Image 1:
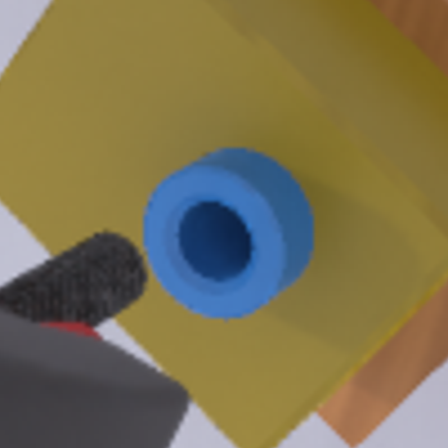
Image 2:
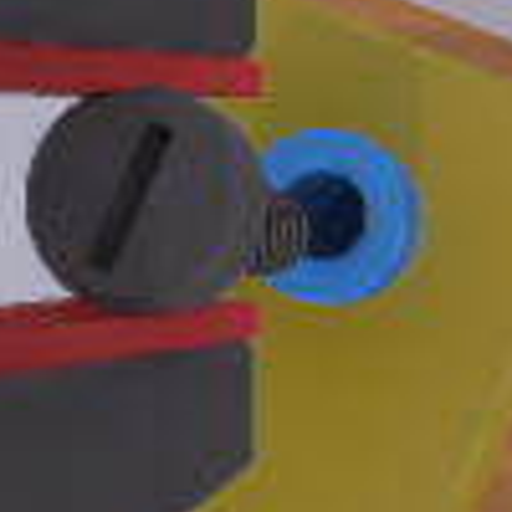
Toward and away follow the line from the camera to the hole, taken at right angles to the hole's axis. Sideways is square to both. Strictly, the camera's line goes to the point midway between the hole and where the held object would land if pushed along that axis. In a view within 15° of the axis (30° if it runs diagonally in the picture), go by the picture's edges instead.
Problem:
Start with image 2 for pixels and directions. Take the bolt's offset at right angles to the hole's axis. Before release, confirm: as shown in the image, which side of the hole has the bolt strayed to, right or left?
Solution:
Left
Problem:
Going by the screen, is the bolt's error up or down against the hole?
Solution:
The error is down on the screen.
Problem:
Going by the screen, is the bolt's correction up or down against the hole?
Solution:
The correction is up on the screen.
